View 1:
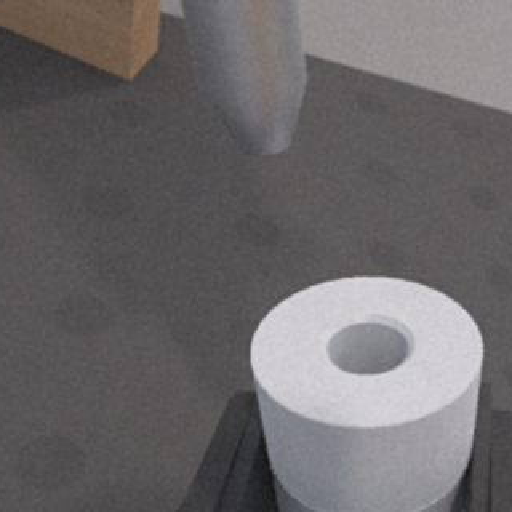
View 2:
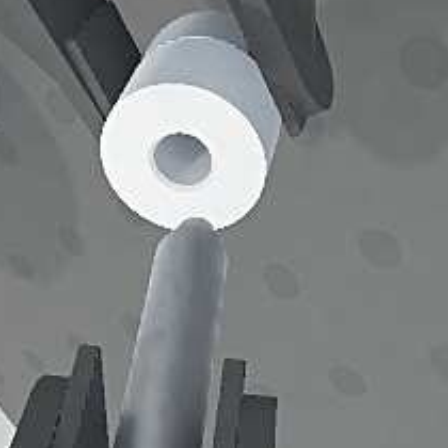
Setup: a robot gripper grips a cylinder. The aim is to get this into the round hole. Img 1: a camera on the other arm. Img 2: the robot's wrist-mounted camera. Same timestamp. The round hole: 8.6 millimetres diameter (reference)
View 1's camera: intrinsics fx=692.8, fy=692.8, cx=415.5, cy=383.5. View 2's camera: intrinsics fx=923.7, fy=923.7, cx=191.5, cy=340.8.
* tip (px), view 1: (264, 147)
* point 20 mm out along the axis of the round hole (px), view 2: (144, 246)
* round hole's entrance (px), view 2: (181, 162)
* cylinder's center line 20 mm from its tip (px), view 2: (175, 350)
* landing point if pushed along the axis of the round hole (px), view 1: (290, 339)
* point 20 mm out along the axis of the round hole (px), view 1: (361, 160)
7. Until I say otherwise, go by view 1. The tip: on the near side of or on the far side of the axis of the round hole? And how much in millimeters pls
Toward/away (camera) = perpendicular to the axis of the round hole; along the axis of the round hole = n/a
far side, 1.5 mm
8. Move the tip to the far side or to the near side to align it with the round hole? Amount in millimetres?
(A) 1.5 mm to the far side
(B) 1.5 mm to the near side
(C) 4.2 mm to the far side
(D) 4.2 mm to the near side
B
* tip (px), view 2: (196, 230)
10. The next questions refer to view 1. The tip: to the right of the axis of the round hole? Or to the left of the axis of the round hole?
left
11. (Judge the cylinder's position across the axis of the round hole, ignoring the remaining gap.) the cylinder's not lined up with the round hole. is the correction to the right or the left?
to the right
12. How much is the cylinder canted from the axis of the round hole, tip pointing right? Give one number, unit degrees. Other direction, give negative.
3
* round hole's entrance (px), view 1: (367, 343)
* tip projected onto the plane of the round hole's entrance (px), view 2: (230, 141)
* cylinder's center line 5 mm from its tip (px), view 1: (253, 83)
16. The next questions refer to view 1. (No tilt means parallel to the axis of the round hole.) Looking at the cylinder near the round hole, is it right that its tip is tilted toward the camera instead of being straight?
Yes
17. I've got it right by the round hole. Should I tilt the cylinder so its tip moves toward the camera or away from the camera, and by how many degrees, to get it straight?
Tip away from the camera, 7°
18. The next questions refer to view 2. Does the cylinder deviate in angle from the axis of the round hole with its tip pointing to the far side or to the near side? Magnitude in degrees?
near side, 1°
